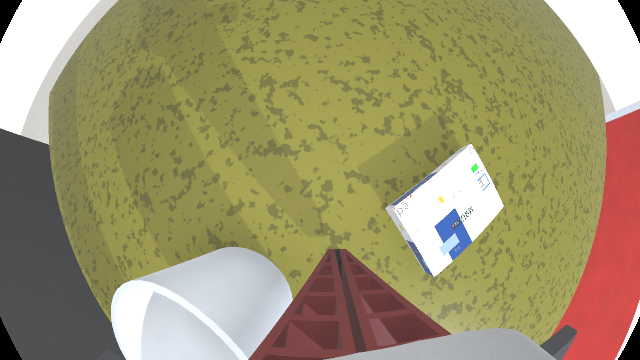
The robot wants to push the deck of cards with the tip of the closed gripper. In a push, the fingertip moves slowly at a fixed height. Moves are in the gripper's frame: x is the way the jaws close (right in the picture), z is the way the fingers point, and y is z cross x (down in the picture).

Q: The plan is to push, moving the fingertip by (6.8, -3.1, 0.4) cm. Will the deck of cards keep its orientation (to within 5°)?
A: No.
